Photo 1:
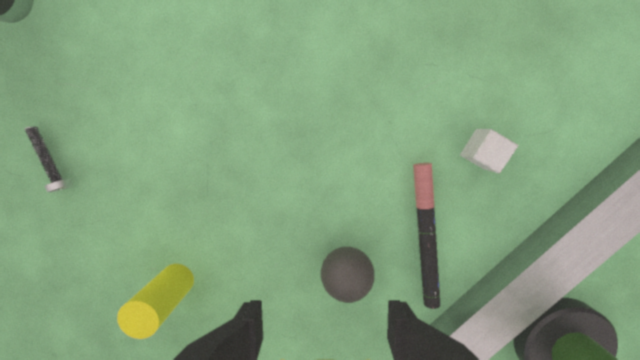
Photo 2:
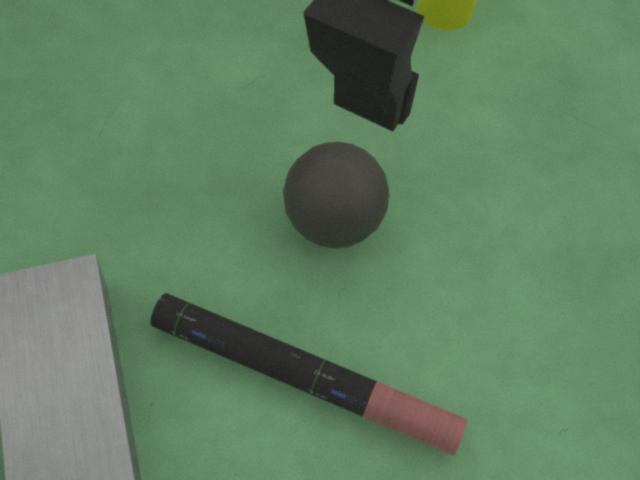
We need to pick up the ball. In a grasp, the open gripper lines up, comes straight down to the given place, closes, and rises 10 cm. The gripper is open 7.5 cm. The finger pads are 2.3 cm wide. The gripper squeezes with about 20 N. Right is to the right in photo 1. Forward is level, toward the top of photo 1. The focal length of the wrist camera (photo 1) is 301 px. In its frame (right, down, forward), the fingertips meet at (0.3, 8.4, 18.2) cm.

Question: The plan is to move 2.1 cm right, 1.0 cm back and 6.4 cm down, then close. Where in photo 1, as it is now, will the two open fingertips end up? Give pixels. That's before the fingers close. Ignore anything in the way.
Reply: (304, 282) and (396, 281)

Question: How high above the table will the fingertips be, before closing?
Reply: 5.3 cm

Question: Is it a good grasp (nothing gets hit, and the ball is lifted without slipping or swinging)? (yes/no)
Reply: no

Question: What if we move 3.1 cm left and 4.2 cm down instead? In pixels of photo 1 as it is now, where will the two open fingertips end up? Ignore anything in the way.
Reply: (232, 283) and (333, 283)

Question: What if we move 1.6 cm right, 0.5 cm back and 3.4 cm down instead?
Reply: (295, 296) and (400, 295)

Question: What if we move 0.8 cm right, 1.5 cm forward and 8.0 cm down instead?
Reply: (290, 244) and (377, 244)

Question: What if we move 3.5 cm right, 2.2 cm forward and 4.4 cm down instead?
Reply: (321, 254) and (424, 253)

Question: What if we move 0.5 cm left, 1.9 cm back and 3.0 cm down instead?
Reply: (265, 317) and (371, 317)

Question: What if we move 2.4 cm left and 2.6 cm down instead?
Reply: (235, 295) and (344, 295)

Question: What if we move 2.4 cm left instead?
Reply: (223, 319) and (347, 319)

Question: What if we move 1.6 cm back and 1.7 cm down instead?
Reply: (268, 324) and (381, 324)
